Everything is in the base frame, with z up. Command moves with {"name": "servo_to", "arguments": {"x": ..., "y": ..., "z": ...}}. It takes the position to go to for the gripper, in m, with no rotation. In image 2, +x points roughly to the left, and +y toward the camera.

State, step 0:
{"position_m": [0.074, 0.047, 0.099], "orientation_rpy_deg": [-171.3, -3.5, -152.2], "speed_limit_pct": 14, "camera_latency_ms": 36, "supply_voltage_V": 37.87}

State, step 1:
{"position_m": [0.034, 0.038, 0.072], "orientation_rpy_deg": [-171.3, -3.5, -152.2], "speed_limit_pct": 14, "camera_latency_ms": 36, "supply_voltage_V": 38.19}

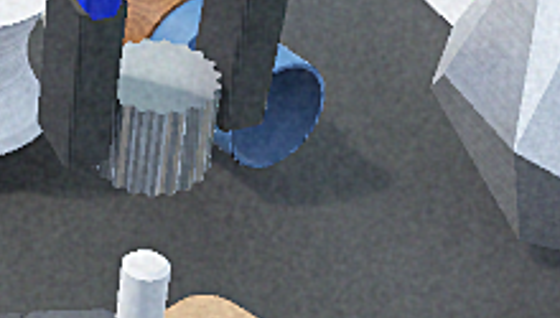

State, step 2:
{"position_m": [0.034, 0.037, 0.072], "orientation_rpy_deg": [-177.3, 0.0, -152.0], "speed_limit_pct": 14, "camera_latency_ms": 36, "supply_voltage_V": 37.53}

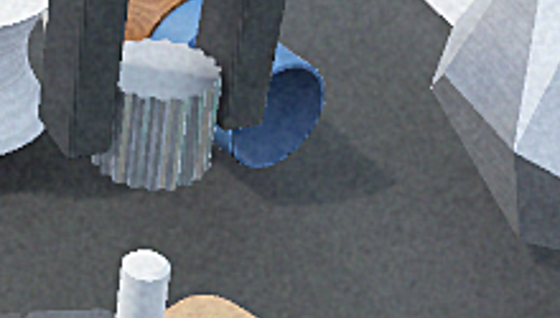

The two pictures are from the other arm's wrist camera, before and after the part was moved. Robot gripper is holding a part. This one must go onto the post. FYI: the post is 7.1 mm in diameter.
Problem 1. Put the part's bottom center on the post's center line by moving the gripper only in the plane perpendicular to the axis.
{"name": "servo_to", "arguments": {"x": 0.033, "y": 0.037, "z": 0.072}}
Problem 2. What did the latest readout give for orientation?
[-177.3, 0.0, -152.0]
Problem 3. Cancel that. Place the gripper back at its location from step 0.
{"name": "servo_to", "arguments": {"x": 0.074, "y": 0.047, "z": 0.099}}
